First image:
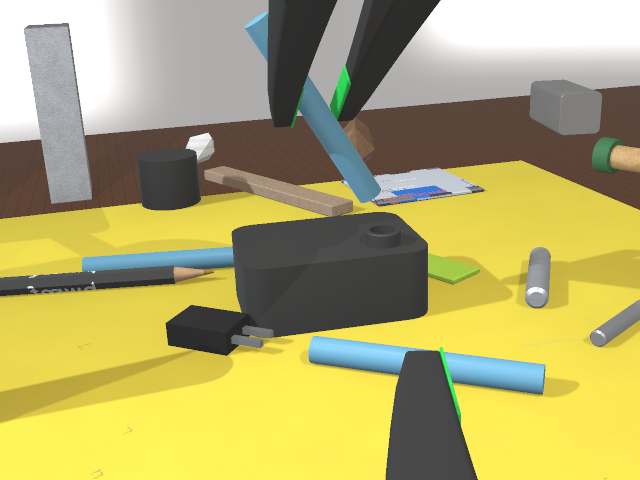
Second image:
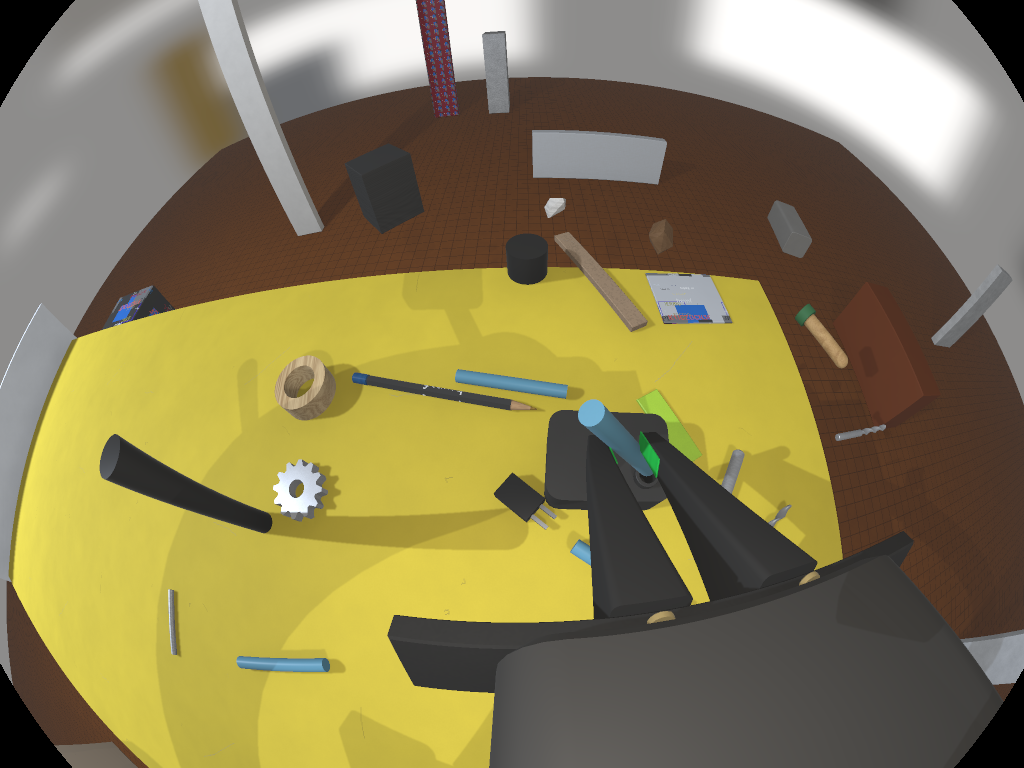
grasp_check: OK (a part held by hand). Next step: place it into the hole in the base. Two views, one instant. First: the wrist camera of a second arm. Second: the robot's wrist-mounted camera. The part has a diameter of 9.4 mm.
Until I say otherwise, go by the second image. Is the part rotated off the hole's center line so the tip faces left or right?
Right
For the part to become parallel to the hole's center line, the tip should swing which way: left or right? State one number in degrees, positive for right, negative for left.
-30.8
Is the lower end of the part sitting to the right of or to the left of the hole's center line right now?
Left
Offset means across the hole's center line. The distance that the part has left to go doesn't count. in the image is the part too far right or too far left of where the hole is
too far left
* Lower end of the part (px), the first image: [370, 194]
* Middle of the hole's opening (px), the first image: [382, 229]
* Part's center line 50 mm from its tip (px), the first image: [298, 84]
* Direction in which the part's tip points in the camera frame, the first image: [0.53, 0.75, 0.41]
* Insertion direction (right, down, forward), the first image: [0.04, 0.94, 0.33]
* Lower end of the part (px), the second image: [647, 467]
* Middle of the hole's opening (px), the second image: [648, 474]
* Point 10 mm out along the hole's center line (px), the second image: [653, 468]
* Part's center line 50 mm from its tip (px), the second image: [616, 437]
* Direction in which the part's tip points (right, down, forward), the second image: [0.55, 0.42, 0.72]
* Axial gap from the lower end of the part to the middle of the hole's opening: 14.3 mm
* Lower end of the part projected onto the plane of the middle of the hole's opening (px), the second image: [639, 474]
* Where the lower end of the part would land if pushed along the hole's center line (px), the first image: [371, 231]
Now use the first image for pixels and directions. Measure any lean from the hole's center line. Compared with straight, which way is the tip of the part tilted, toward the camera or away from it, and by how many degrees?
Away from the camera, 11.2°
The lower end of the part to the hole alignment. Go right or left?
Right
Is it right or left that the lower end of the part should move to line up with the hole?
Right
